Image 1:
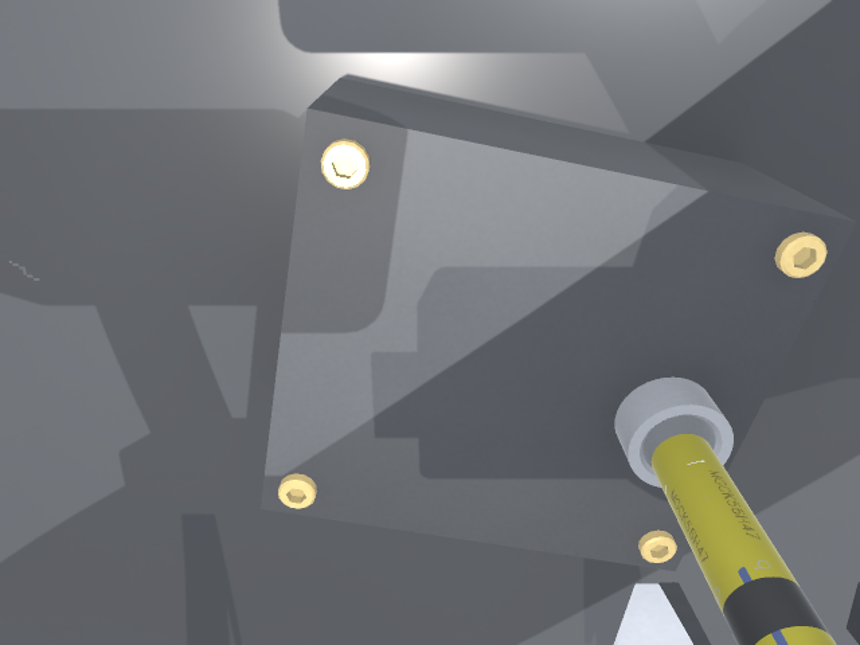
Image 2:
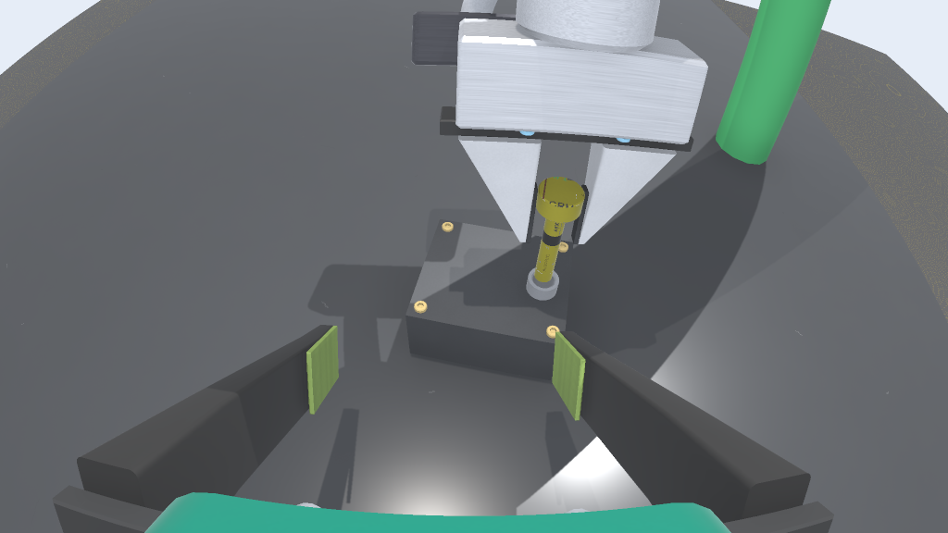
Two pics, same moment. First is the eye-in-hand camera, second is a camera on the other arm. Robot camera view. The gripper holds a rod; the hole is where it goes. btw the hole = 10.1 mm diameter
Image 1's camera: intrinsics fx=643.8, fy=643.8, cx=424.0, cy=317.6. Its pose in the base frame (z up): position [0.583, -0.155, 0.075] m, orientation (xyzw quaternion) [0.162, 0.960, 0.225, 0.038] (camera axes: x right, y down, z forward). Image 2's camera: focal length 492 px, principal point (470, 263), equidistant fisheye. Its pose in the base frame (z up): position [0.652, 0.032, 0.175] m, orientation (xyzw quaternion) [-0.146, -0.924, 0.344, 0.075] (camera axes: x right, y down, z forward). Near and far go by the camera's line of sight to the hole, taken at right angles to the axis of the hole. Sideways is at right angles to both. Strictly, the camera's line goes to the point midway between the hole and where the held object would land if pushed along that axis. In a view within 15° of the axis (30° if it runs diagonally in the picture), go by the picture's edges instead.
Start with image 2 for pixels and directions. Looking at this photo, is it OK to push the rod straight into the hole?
Yes. It's lined up and straight, so push it straight in.

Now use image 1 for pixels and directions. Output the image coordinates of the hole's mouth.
(680, 448)

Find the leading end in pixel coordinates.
(681, 458)

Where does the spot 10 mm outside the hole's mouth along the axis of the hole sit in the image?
(708, 497)

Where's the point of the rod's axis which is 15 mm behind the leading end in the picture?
(727, 541)

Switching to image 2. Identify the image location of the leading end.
(543, 275)

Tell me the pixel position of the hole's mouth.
(543, 278)

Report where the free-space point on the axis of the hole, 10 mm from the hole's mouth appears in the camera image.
(547, 264)

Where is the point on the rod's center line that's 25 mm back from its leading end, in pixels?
(551, 237)

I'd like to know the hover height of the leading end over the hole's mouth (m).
0.002

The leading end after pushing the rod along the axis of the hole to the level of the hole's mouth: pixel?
(542, 278)

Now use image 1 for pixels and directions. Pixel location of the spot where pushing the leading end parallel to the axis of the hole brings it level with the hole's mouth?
(675, 448)
